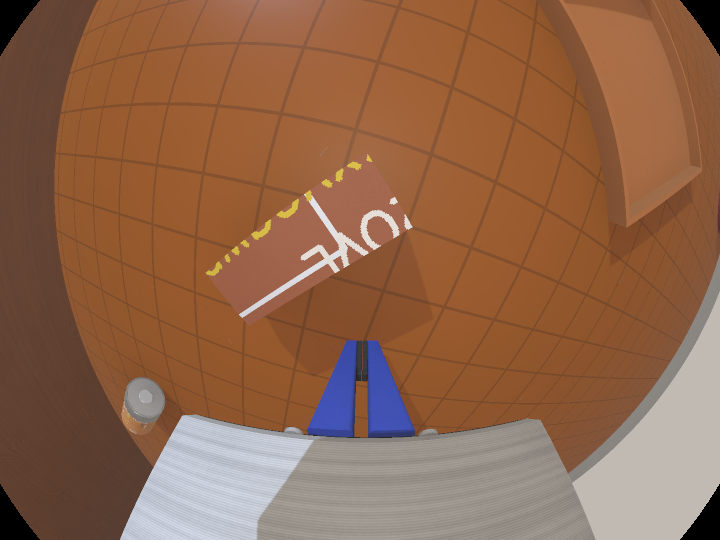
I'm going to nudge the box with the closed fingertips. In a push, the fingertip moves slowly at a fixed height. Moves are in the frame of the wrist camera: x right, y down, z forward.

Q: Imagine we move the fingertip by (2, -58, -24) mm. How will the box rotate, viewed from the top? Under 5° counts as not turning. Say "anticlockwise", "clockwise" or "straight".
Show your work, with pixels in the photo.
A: The push goes from (362, 344) to (368, 198).
In the photo, it goes mostly up.
The center of mass is at (304, 240). Projected to the push's height, it's at (307, 236).
The push's line passes right of the center of mass.
Pushing up, right of the center of mass, turns it counterclockwise.
Answer: anticlockwise

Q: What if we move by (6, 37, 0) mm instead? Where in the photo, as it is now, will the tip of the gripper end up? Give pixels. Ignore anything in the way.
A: (375, 414)

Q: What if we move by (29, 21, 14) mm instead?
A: (417, 373)
